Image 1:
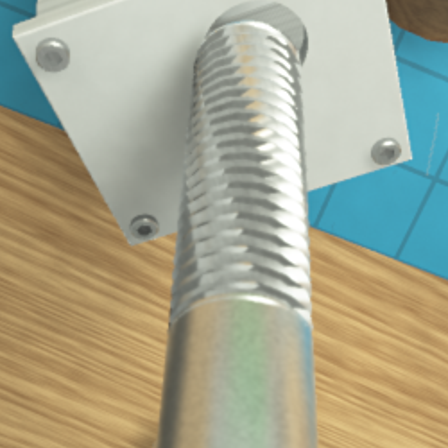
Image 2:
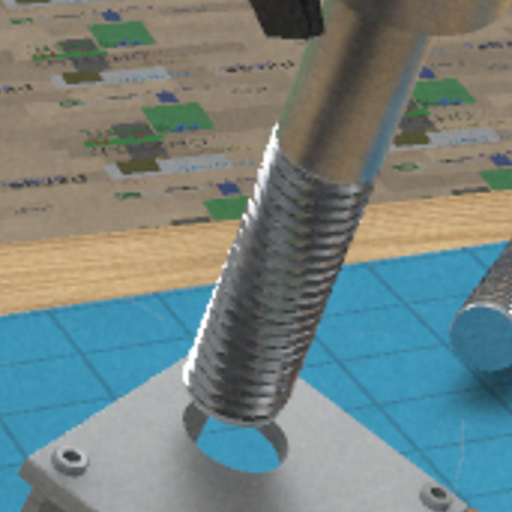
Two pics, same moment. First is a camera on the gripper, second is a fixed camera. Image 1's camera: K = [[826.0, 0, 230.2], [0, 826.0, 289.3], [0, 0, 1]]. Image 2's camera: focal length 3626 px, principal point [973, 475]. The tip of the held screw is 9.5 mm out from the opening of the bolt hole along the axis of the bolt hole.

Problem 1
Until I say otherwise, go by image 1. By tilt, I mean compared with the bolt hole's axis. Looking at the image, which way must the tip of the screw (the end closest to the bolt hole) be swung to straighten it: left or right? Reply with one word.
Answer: left
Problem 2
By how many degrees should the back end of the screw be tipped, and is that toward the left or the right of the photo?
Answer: 9°, toward the right.
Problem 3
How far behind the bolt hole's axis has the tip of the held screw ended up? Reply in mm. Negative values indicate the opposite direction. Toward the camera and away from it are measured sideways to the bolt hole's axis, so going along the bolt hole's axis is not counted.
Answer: -3
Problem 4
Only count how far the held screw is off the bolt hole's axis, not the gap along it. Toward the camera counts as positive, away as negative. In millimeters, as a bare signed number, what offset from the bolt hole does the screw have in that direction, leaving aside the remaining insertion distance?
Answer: 3
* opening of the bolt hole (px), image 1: [255, 50]
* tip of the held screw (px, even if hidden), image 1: [247, 66]
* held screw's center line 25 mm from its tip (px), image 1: [245, 153]
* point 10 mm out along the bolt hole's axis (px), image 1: [263, 78]
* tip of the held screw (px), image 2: [234, 390]
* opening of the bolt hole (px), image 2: [236, 433]
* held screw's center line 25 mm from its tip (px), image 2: [270, 297]
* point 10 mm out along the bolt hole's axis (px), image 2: [255, 394]
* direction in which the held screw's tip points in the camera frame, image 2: [-0.39, 0.65, 0.65]
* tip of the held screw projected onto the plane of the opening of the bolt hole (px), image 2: [216, 426]
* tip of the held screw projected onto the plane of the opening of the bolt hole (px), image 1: [240, 39]
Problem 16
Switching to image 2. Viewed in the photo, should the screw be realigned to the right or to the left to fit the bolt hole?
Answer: Right
